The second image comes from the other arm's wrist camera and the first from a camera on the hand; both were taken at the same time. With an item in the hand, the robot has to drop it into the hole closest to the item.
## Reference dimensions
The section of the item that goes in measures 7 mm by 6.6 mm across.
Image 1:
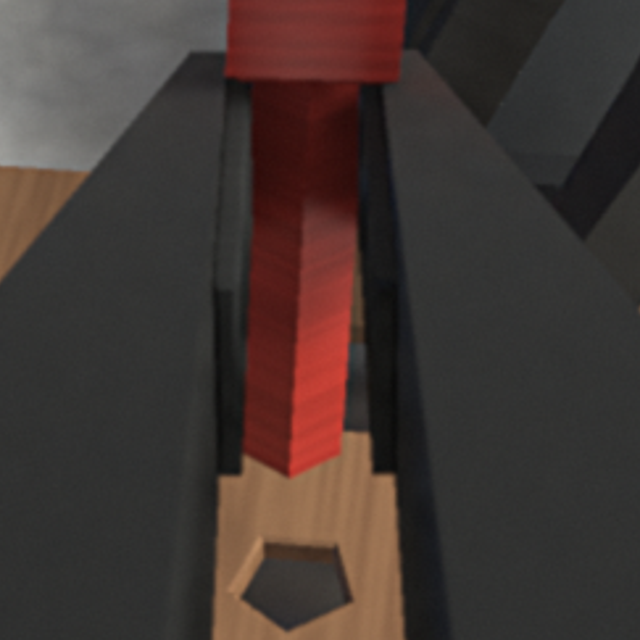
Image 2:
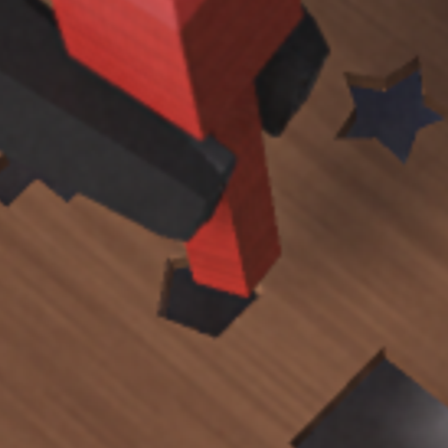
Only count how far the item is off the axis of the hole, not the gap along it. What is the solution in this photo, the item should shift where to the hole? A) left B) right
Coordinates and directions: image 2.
A

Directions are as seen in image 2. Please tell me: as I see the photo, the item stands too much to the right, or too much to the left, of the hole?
Too much to the right

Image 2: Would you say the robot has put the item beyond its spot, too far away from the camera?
No

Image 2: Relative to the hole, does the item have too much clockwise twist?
No.

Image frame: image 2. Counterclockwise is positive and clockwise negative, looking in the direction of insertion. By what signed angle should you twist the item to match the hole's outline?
-7°

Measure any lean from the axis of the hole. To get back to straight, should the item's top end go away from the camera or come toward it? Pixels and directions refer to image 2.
Away

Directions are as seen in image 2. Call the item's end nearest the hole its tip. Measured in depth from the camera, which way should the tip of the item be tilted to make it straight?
Toward the camera

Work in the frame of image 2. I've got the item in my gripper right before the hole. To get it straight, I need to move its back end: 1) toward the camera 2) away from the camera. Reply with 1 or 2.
2
